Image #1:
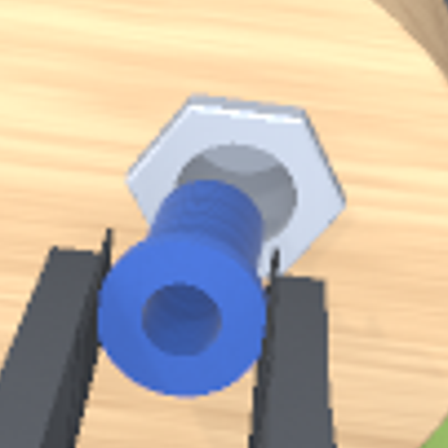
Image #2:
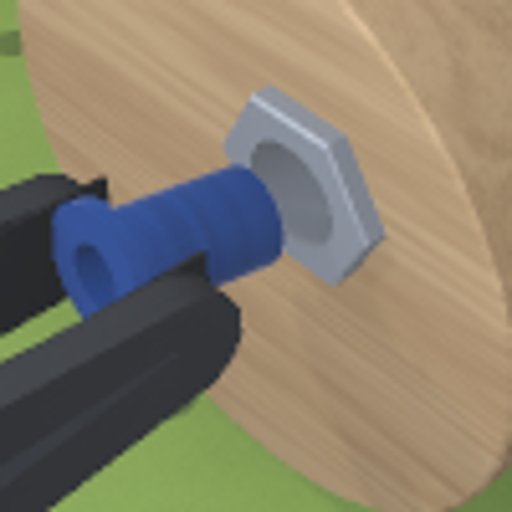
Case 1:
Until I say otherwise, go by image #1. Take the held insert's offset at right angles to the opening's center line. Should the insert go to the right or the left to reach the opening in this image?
The right
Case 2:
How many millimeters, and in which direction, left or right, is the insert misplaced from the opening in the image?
2 mm, left
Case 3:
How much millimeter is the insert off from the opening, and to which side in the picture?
2 mm to the left
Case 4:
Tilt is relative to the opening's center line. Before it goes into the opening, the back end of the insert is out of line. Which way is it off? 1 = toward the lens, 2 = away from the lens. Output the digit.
1
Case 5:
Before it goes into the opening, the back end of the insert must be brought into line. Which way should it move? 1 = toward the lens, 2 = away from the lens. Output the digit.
2
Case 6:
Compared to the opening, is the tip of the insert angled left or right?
Right.
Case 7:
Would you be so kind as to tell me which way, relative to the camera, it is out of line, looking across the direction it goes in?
Away from the camera
